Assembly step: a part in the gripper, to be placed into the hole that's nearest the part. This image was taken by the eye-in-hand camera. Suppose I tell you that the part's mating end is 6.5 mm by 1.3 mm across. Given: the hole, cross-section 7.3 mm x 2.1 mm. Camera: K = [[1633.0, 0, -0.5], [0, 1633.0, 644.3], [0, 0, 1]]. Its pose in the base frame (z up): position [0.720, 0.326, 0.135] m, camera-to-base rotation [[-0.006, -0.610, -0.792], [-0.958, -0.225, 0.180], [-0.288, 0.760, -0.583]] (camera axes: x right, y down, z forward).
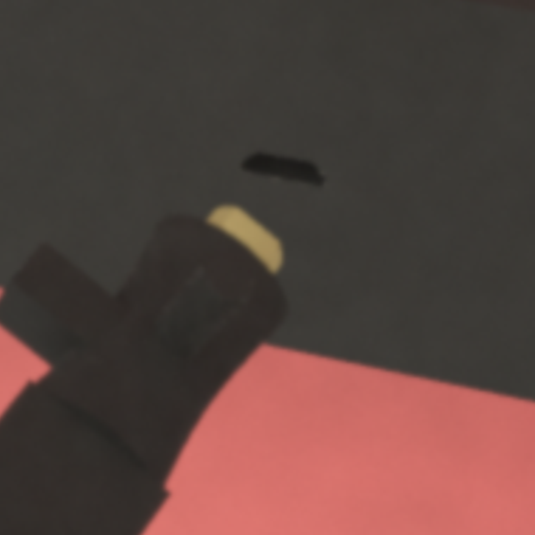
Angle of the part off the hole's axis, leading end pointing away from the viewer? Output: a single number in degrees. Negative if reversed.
-5
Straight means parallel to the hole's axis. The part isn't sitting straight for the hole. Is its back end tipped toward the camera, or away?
Away
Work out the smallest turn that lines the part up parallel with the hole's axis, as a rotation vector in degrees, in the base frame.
[14, 3, 0]
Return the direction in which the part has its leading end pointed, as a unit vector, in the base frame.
[0.05, -0.25, -0.97]
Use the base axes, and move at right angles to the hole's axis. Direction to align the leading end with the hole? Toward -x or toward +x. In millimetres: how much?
-x, 4 mm
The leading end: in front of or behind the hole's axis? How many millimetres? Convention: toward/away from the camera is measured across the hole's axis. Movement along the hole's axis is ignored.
in front, 4 mm
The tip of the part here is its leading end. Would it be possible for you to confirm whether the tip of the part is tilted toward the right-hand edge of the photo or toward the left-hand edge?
It is tilted toward the right-hand edge.
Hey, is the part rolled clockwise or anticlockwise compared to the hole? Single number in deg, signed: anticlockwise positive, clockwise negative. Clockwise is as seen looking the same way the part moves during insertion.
-24
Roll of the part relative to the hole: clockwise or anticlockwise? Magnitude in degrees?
clockwise, 24 deg
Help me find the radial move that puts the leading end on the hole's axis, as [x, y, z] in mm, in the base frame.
[-4.1, -0.2, 0.0]
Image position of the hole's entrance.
(283, 168)
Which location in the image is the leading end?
(254, 229)
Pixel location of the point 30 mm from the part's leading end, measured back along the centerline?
(57, 491)
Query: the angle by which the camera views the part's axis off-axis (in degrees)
45 deg
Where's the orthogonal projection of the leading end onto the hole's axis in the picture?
(250, 272)
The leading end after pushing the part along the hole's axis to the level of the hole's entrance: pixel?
(287, 126)
